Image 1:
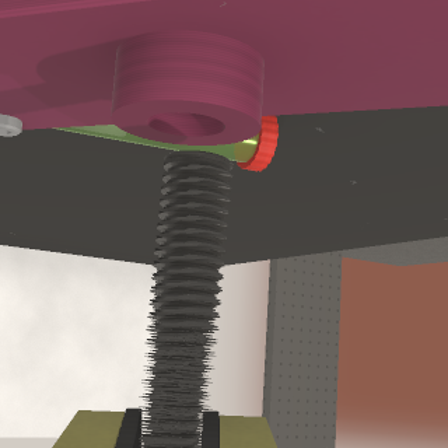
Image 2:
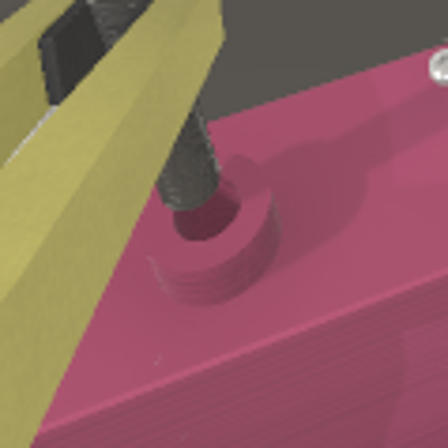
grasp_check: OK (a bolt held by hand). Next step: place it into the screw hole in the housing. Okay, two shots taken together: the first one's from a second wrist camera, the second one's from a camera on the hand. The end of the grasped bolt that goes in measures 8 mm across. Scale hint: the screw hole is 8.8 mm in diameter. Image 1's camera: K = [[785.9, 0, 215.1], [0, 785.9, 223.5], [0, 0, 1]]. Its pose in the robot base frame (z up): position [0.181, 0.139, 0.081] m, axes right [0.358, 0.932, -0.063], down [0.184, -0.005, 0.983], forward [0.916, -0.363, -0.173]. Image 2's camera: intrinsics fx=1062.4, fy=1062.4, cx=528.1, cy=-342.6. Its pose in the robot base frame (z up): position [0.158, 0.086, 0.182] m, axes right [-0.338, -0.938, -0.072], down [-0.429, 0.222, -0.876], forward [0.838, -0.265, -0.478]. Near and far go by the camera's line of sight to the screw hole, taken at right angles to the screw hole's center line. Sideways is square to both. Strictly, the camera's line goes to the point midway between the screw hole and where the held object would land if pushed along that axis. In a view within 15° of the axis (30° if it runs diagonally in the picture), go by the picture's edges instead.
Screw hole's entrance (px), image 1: (186, 124)
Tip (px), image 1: (198, 160)
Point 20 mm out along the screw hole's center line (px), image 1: (173, 305)
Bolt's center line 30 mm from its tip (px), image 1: (172, 437)
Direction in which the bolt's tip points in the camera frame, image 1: [0.09, -0.98, 0.20]
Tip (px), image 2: (190, 184)
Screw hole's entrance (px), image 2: (207, 209)
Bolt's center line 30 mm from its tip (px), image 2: (137, 26)
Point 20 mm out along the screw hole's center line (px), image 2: (171, 106)
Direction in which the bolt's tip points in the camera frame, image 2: [0.05, 0.86, 0.51]
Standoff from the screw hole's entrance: 4 mm
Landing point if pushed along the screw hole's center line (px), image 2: (197, 202)
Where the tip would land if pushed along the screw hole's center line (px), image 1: (201, 128)
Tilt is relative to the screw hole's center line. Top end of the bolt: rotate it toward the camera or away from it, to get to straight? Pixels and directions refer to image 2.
Away
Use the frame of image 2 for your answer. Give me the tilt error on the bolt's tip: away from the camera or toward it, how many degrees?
Away from the camera, 2°
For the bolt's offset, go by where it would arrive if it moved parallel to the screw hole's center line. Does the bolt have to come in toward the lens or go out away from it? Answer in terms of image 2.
in
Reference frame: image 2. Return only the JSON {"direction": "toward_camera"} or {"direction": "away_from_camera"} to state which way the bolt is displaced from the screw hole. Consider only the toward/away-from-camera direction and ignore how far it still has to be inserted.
{"direction": "away_from_camera"}
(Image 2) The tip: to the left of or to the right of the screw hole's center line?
Left
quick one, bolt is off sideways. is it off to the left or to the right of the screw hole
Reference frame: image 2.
to the left
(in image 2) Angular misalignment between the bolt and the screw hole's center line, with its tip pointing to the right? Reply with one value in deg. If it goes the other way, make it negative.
0
